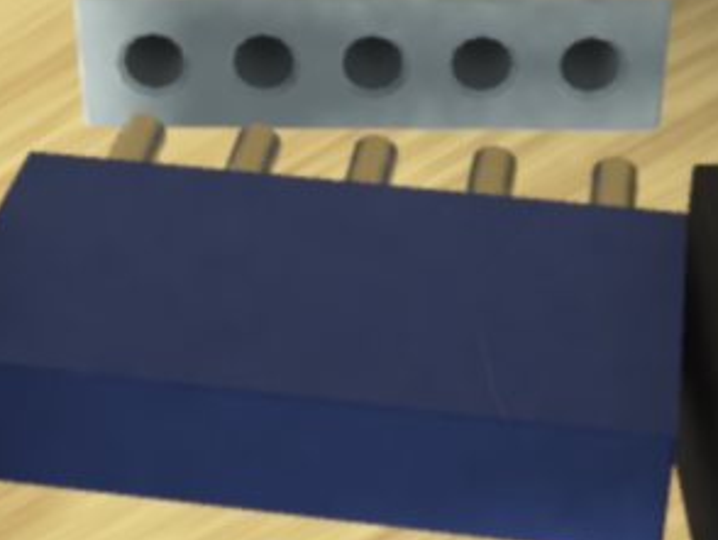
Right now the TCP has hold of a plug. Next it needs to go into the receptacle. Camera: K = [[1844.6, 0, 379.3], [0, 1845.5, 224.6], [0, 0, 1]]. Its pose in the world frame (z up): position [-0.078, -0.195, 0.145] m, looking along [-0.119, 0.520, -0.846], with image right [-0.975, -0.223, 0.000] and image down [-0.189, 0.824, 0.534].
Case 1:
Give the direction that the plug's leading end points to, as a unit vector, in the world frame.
[-0.14, -0.10, -0.99]
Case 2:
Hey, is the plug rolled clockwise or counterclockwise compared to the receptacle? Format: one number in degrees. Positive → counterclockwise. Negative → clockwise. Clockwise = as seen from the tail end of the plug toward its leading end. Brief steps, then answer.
Across its leading end, its midline runs from (123, 130) to (637, 178)
Matched to the receptacle, that would run from (123, 130) to (637, 178)
So it's rolled about 0°
=> 0
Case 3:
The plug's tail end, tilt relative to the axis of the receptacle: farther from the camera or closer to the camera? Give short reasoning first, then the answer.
Leading end at (376, 154)
30 mm back along its center line: (288, 458)
If it were straight, that would be at (374, 435)
The difference has a component of 28.1 px farther from the camera
At about 14.53 px/mm, that's 28.1 / 14.53 = 1.9 mm
Its tail end leans asin(1.9 / 30) = 4° that way, so its leading end points closer to the camera
=> Farther
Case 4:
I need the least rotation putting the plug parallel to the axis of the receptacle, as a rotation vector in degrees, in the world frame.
[6, -8, 0]
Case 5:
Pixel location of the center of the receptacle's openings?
(372, 66)
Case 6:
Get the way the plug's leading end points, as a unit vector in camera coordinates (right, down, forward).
[0.16, -0.58, 0.80]
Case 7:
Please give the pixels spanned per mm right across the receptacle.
13.7
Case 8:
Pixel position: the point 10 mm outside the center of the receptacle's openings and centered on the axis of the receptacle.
(372, 133)
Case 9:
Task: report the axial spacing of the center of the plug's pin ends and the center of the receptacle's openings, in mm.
13.0
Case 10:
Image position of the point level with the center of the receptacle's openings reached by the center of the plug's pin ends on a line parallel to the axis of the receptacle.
(376, 64)
